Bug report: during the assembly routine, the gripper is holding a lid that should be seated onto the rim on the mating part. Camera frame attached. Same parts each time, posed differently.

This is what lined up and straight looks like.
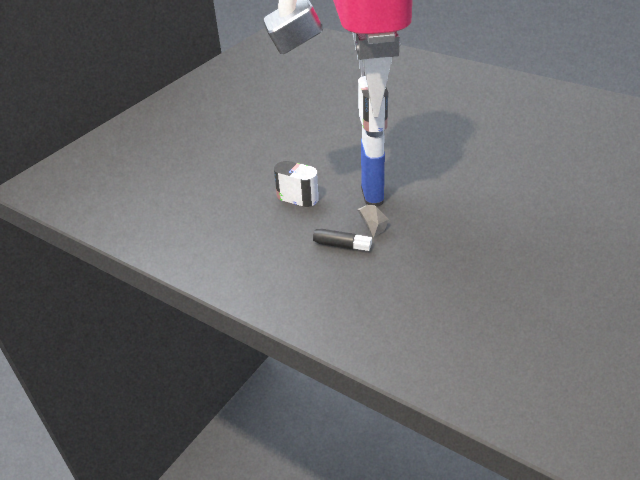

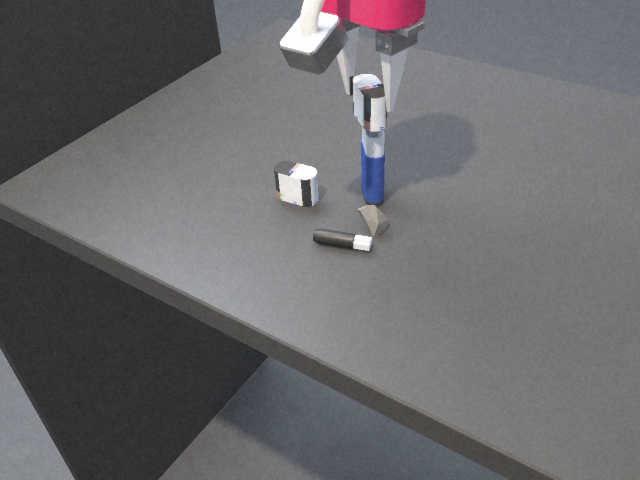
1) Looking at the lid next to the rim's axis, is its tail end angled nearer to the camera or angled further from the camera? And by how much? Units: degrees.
Nearer, 2°
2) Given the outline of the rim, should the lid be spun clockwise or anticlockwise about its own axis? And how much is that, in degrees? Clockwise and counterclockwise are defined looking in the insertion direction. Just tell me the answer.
Clockwise, 11°
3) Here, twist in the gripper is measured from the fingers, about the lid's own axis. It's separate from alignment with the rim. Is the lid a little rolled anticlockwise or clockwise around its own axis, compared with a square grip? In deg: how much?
Clockwise, 27°
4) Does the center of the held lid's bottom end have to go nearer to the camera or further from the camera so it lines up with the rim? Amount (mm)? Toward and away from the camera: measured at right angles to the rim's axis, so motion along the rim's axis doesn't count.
Further, 4.7 mm
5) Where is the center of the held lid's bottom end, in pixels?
(369, 118)
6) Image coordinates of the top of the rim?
(372, 127)
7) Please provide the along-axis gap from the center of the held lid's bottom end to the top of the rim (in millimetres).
12.1 mm

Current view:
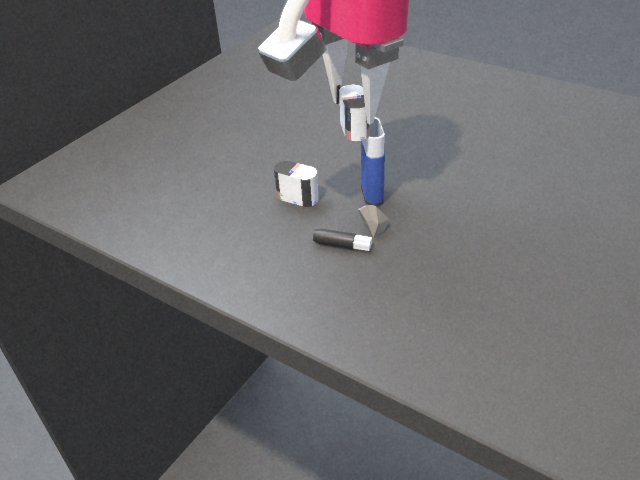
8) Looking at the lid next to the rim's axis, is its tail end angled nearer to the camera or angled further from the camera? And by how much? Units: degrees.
0°
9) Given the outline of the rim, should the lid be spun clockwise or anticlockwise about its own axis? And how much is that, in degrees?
Clockwise, 3°
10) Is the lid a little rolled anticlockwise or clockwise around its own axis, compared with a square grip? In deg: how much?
Clockwise, 28°
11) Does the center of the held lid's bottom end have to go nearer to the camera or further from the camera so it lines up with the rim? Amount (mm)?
Further, 2.0 mm
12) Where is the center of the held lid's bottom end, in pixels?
(354, 128)
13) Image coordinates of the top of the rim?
(372, 127)
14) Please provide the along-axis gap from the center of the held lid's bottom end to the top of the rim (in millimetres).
0.2 mm

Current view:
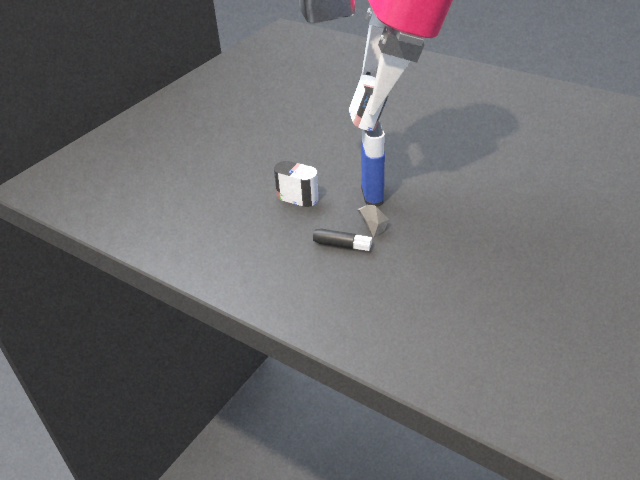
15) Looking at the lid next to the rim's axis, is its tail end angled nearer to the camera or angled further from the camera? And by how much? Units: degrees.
Further, 5°
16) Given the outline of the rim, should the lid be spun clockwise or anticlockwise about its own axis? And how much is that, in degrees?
0°
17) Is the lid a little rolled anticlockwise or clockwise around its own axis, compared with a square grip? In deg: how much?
0°
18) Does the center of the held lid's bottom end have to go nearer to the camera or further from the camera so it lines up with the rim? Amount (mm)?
Nearer, 9.2 mm
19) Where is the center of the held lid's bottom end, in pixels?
(361, 118)
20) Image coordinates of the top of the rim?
(372, 127)
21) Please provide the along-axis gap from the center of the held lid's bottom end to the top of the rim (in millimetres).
4.4 mm

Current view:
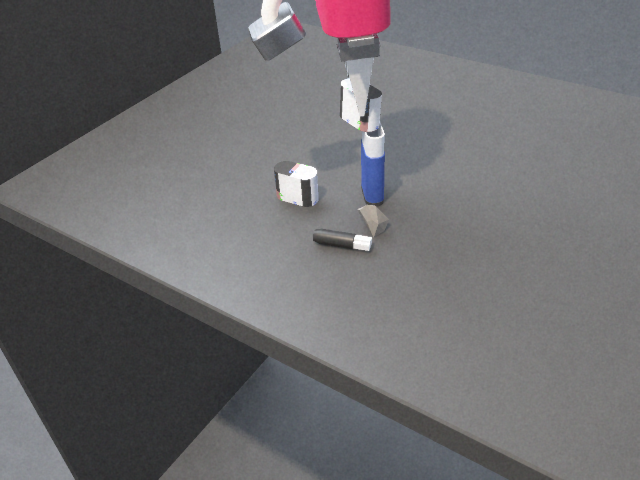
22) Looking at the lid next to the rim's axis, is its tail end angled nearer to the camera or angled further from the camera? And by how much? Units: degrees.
Further, 1°
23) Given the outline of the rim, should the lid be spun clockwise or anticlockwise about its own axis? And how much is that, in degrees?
Clockwise, 31°
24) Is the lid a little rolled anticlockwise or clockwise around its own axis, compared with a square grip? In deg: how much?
Anticlockwise, 31°
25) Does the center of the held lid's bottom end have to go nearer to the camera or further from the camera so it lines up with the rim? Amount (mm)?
Nearer, 10.5 mm
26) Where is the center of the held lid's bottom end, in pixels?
(359, 120)
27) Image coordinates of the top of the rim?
(372, 127)
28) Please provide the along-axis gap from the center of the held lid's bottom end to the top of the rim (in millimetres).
1.3 mm

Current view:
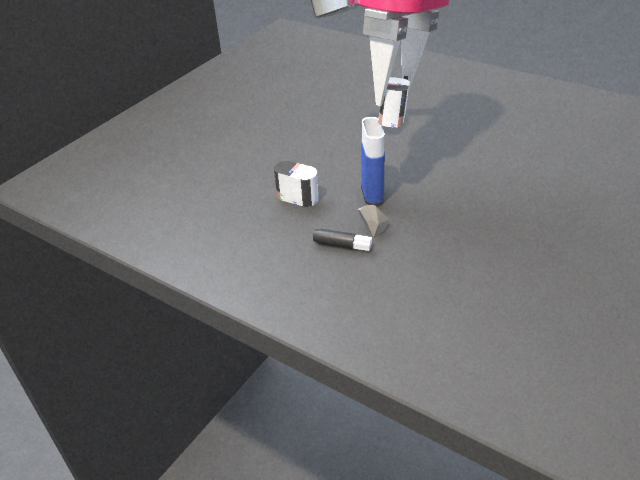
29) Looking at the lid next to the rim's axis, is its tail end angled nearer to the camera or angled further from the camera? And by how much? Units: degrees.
Further, 12°
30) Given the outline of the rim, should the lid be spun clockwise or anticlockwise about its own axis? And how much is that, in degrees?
Anticlockwise, 17°
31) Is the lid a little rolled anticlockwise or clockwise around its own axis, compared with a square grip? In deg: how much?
Anticlockwise, 23°
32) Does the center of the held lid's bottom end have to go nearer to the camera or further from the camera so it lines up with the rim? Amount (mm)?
Nearer, 4.2 mm
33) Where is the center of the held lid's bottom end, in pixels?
(391, 119)
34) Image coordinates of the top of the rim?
(372, 127)
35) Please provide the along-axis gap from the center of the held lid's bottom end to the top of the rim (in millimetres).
5.8 mm

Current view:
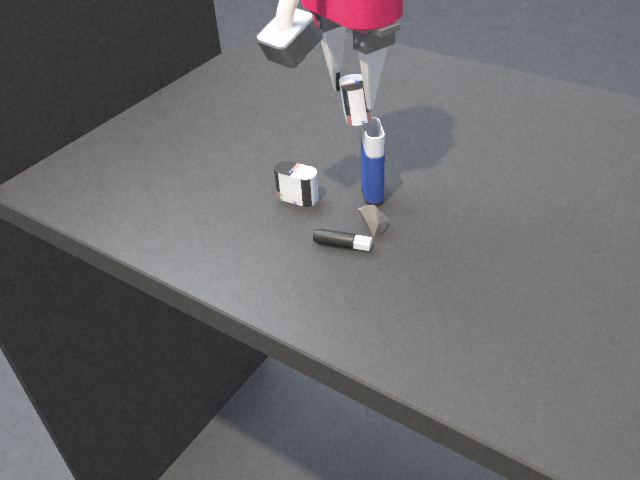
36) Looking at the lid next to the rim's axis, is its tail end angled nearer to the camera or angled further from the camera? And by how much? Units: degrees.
Further, 8°
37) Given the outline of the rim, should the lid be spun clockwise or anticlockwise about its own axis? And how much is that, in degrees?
Anticlockwise, 1°
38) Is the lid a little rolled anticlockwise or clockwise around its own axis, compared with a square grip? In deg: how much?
Clockwise, 32°
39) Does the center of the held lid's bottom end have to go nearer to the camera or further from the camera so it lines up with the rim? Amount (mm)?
Nearer, 10.3 mm
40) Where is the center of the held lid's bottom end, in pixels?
(357, 116)
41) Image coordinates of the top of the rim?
(372, 127)
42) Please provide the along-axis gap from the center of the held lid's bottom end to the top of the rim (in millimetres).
6.0 mm
